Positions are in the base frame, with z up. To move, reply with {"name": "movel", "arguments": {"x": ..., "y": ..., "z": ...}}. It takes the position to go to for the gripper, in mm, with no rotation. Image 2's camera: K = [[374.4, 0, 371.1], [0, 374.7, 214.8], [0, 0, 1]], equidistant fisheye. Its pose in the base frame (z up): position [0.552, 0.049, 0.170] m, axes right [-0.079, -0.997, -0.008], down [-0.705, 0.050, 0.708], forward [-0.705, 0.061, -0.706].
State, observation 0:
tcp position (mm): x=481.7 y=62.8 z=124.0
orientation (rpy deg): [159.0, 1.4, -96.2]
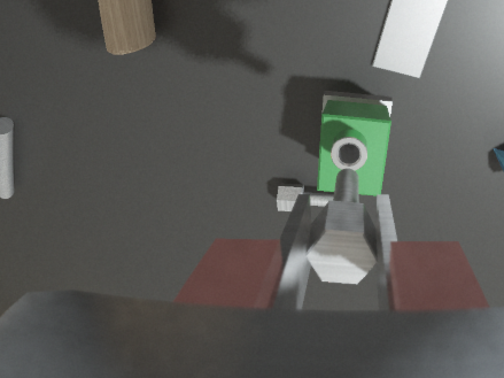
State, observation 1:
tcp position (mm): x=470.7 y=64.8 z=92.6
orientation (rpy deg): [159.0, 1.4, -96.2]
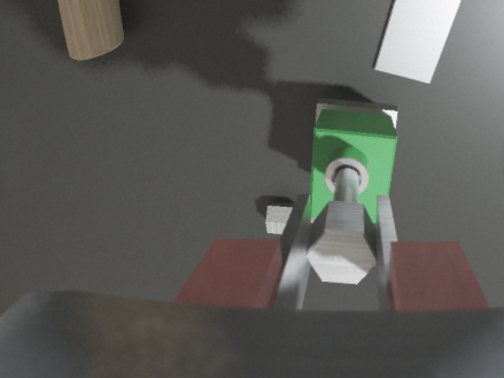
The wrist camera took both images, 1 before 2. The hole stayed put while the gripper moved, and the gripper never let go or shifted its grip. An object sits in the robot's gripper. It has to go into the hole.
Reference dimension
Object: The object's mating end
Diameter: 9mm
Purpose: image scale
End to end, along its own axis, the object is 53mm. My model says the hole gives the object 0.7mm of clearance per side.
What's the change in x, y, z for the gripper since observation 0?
x=-11.0 y=2.0 z=-31.4
